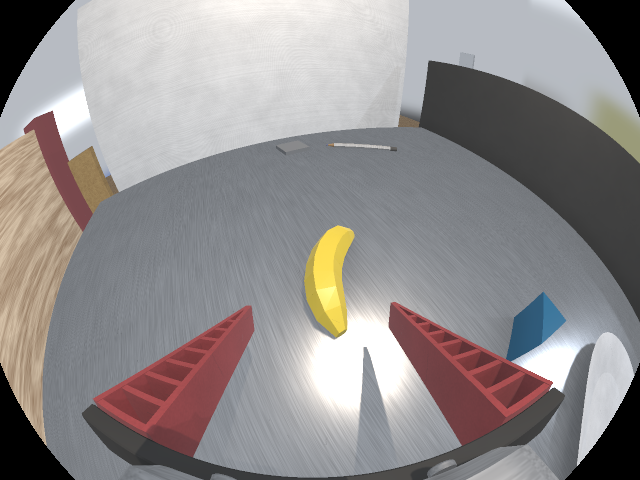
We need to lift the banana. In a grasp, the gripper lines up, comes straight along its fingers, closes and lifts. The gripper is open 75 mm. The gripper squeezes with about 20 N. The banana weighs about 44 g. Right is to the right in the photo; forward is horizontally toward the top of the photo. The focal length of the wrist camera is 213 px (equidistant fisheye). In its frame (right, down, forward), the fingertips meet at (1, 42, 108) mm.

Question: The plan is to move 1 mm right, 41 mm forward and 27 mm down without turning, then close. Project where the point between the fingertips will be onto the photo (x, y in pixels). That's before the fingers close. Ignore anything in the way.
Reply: (322, 284)

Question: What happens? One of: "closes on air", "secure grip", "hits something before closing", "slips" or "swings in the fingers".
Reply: secure grip

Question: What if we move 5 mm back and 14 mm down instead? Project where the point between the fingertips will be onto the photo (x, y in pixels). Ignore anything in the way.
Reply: (321, 336)

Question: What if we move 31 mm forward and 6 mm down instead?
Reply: (321, 278)

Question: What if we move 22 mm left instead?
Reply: (280, 318)

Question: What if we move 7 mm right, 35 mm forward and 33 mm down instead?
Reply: (330, 294)
